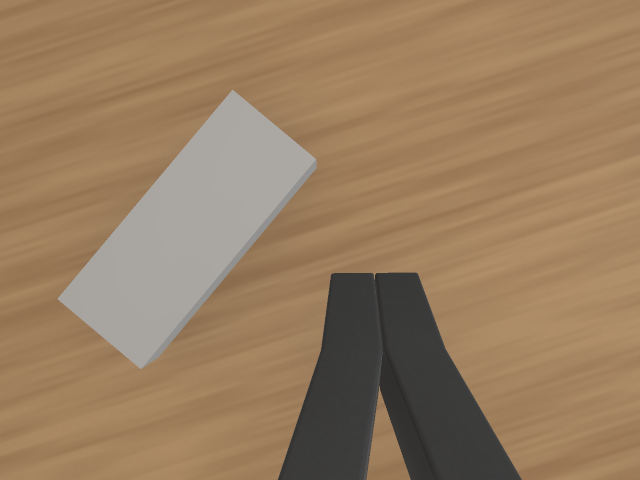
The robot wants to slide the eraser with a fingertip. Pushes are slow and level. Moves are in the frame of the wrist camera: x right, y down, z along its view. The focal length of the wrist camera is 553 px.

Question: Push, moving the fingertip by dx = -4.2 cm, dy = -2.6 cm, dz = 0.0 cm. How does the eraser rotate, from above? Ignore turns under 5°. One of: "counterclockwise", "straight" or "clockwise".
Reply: counterclockwise

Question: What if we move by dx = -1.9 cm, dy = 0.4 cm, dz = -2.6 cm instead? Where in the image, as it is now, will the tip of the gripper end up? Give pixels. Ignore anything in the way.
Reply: (266, 342)

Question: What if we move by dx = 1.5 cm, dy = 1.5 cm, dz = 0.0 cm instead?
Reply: (451, 369)
